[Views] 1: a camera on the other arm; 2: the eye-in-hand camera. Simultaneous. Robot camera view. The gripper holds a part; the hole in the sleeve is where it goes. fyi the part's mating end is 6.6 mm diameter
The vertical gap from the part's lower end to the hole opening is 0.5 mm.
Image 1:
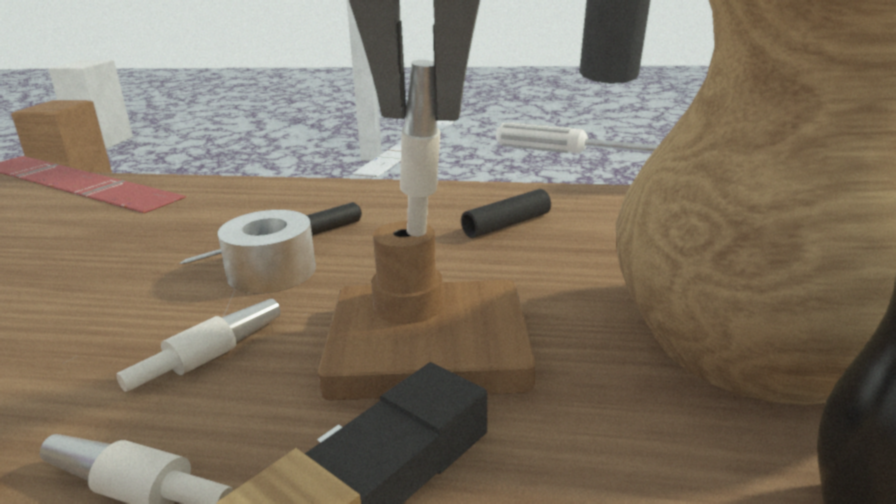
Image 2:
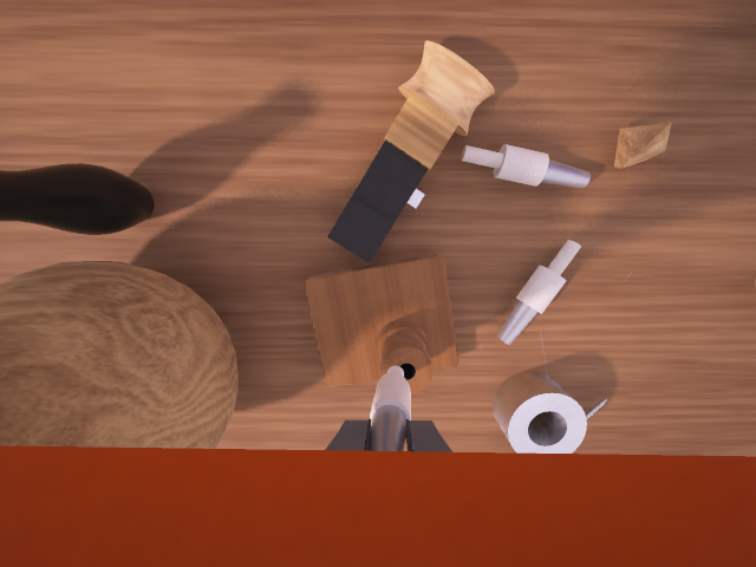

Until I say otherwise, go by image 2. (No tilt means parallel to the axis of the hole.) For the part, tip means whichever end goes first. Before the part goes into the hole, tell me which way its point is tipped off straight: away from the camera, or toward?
Away

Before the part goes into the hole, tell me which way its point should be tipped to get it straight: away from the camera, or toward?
Toward

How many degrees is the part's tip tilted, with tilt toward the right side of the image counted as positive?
5°

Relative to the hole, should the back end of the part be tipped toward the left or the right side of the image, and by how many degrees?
Toward the right side, 5 degrees

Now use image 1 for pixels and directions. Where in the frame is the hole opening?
[403, 233]

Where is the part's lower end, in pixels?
[416, 231]

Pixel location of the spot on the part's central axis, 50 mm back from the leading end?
[422, 87]

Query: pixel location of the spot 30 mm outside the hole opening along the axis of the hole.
[398, 148]

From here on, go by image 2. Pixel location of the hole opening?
[406, 371]

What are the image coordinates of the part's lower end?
[395, 373]

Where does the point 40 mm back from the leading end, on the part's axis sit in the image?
[389, 429]

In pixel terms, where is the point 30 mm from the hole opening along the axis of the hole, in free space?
[415, 416]

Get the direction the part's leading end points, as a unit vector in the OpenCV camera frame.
[0.09, -0.11, 0.99]

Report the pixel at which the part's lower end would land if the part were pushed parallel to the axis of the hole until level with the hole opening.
[395, 372]

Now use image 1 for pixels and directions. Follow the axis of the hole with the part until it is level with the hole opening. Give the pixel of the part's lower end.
[416, 233]
